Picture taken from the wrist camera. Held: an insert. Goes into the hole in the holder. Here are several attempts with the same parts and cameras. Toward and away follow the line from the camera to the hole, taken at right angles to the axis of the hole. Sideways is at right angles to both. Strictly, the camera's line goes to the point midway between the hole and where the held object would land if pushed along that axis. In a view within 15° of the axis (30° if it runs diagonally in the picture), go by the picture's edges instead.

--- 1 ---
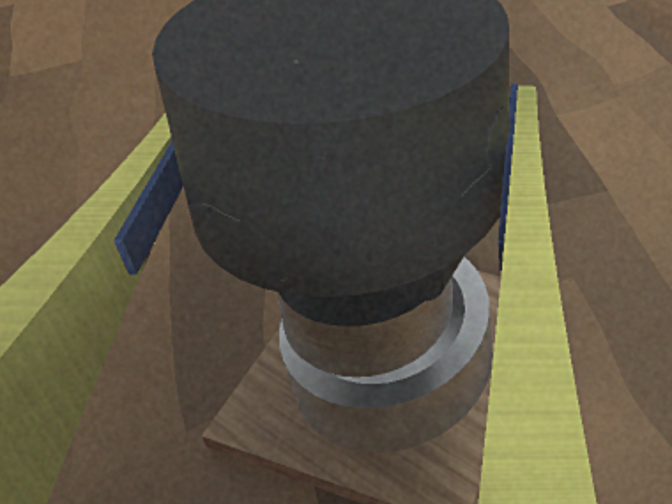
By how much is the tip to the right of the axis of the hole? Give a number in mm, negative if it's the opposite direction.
-3
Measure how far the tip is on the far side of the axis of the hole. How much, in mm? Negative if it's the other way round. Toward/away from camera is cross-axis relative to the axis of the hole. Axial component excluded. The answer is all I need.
-7
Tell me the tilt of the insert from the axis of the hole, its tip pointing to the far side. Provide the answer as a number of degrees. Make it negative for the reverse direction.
-4
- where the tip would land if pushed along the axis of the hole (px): [377, 346]

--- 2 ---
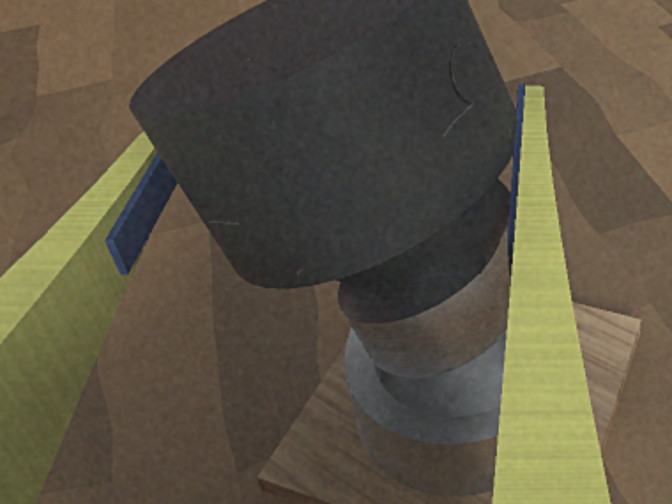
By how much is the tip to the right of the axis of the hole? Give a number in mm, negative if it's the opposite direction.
-1
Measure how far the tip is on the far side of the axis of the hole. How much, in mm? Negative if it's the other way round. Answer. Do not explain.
2
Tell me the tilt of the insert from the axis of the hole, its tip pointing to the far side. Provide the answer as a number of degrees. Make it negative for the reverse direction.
-11
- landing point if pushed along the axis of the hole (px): [452, 334]

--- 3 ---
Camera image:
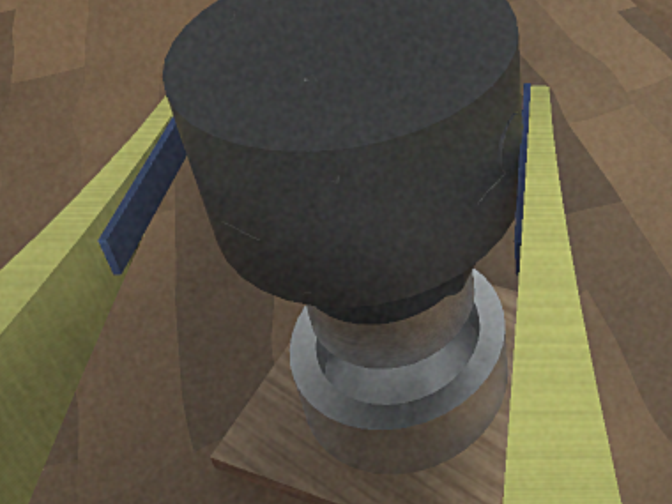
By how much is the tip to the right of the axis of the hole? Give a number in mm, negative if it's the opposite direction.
0
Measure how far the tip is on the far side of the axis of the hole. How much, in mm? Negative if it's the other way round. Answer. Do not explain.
0
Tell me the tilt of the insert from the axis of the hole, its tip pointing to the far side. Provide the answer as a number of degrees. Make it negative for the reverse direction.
0
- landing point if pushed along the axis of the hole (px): [399, 330]

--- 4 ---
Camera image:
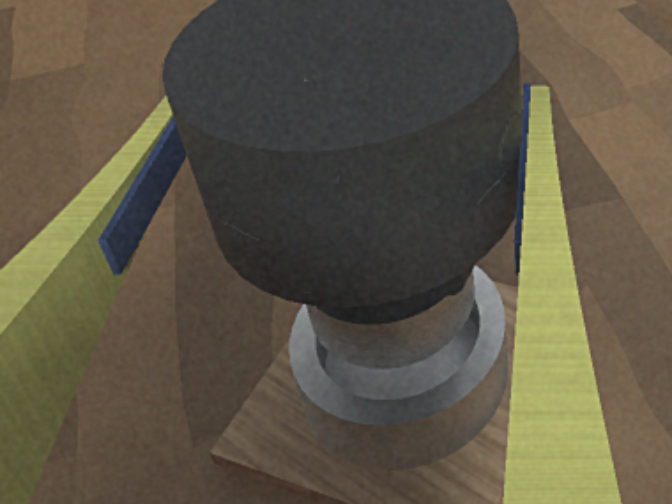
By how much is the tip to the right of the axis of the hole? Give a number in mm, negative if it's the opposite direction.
0
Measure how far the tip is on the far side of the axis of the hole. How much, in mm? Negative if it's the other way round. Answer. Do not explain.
0
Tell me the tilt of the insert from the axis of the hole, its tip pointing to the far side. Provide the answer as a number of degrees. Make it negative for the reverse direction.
0
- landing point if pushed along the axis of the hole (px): [398, 326]

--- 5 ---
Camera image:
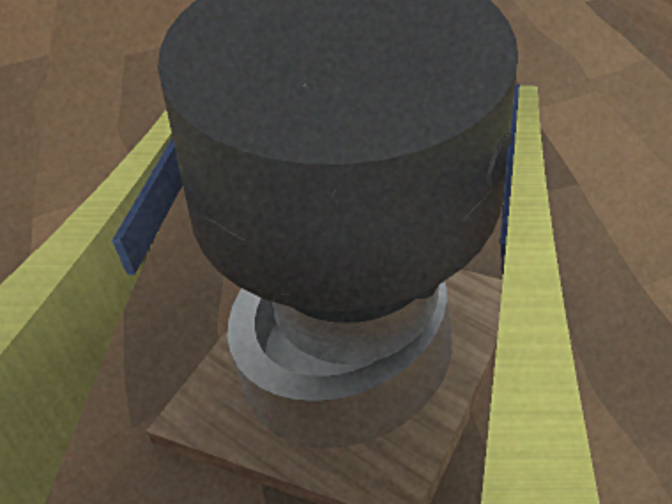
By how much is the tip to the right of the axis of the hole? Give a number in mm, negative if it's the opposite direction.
4
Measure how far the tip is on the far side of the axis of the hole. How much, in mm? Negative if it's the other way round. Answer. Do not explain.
-2
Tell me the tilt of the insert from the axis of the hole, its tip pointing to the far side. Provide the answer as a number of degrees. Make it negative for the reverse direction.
5
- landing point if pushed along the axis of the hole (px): [359, 307]

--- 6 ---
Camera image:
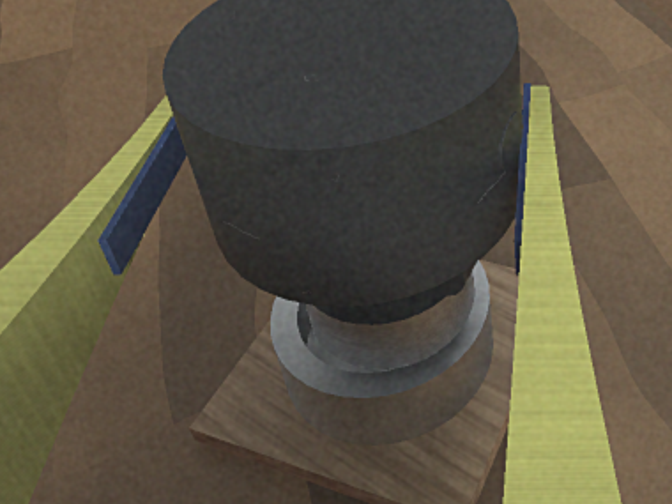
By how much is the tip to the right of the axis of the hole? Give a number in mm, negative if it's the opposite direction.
2
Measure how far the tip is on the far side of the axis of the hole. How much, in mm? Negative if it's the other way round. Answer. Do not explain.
-2
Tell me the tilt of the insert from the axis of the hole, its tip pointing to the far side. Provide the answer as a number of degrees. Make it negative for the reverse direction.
0
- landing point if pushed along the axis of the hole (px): [394, 308]

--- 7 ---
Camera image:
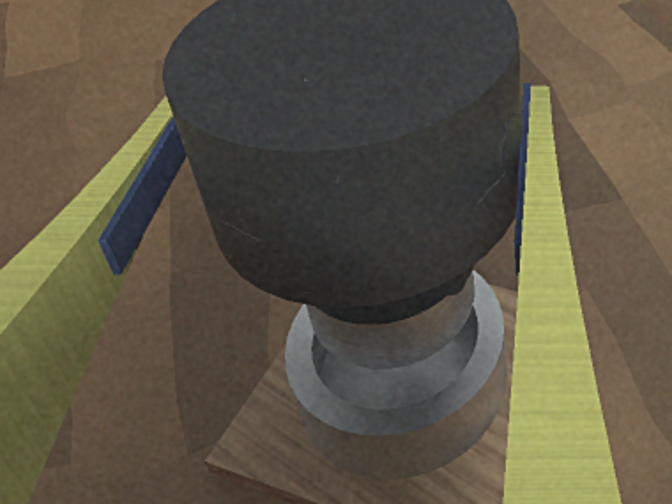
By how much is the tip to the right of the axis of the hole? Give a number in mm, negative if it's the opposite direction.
1
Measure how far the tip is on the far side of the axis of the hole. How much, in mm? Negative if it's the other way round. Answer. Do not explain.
2
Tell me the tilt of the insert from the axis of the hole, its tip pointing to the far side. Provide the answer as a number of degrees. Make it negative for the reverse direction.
-1
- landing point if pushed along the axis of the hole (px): [398, 323]
